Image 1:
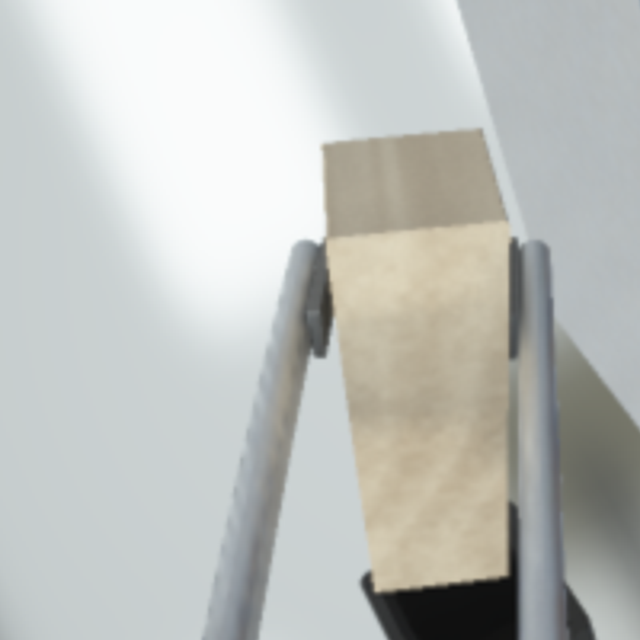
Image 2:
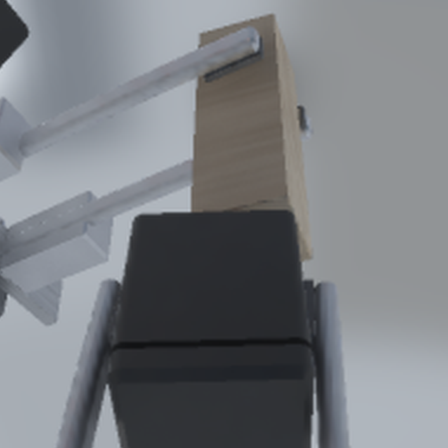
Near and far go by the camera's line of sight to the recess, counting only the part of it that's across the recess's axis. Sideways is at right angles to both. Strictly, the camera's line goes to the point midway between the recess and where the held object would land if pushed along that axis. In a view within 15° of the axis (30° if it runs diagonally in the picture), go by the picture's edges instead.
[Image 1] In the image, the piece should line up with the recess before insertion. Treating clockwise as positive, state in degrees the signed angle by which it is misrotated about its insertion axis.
+17°

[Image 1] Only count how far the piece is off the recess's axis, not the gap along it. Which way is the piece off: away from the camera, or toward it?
away

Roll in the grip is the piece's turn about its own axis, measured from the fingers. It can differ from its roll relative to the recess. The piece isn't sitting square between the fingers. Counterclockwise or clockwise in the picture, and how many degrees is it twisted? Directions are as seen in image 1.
Counterclockwise, 10°

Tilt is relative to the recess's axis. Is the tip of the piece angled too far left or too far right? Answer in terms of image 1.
Too far left

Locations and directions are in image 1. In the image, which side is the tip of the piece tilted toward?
Left
